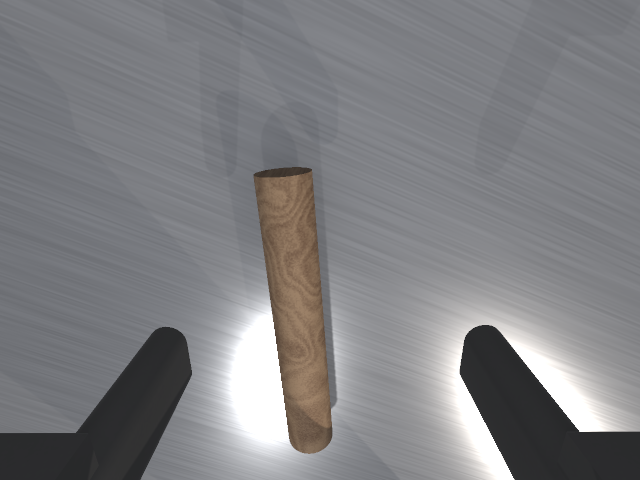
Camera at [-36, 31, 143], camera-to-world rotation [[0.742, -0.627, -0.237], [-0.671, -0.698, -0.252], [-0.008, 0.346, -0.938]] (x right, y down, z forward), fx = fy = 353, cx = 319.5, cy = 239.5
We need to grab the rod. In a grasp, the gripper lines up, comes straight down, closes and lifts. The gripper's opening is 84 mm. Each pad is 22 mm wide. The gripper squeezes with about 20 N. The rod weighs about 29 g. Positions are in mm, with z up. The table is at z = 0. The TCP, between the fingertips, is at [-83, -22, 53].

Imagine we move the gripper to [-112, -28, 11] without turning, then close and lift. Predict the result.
It's held firmly, and lifts cleanly.

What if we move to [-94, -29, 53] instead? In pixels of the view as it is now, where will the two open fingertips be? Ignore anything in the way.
[182, 387] and [443, 386]
